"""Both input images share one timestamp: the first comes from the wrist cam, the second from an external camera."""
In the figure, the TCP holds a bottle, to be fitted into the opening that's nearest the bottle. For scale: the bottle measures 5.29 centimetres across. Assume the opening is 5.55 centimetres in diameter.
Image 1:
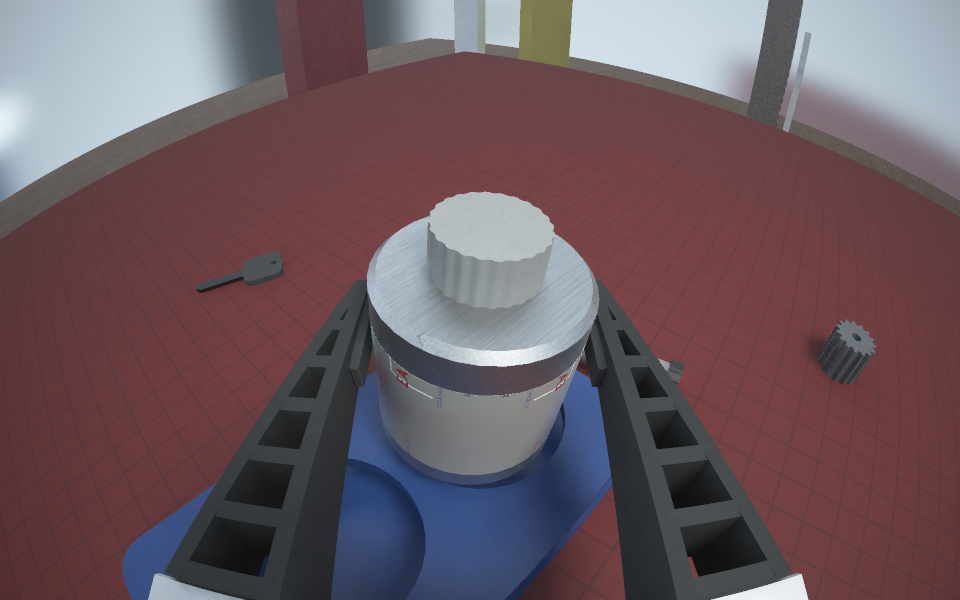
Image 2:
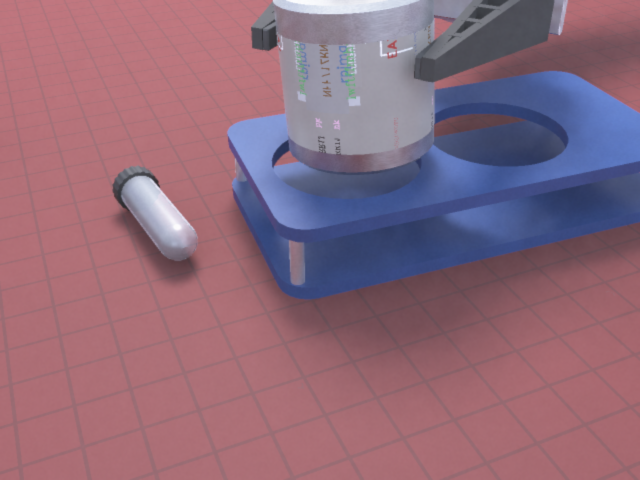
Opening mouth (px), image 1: (480, 412)
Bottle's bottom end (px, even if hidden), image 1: (466, 410)
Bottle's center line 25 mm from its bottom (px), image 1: (473, 359)
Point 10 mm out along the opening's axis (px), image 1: (480, 393)
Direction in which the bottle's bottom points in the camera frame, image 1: [-0.10, 0.74, 0.67]
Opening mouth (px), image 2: (346, 159)
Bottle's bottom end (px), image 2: (361, 145)
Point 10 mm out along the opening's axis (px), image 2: (346, 135)
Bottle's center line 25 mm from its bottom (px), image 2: (357, 79)
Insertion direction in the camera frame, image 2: [0.01, 0.82, 0.57]
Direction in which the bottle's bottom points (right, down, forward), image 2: [0.08, 0.85, 0.51]
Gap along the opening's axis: 5.4 mm
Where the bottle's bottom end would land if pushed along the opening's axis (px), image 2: (361, 158)
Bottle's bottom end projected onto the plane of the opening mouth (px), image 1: (466, 420)

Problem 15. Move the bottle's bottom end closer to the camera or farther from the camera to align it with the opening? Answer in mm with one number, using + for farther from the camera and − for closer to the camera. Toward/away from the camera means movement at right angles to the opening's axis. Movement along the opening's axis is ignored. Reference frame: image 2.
-0.9

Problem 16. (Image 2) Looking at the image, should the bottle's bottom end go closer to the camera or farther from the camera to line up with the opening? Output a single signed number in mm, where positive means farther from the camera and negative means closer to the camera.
-0.9

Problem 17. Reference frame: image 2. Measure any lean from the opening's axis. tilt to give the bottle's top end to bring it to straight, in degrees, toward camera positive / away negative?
+3.7°

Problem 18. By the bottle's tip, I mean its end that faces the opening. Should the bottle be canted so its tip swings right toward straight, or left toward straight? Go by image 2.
Left
